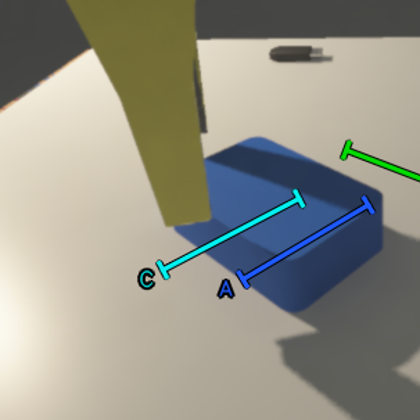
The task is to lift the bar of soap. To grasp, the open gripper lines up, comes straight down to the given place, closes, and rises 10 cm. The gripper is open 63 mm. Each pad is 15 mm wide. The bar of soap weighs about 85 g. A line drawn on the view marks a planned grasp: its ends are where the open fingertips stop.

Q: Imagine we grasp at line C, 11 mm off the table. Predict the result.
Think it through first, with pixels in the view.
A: Open fingertips: (162, 269) and (299, 198)
Way in: a finger hits the bar of soap at (310, 179).
Answer: A finger hits the bar of soap on the way in.
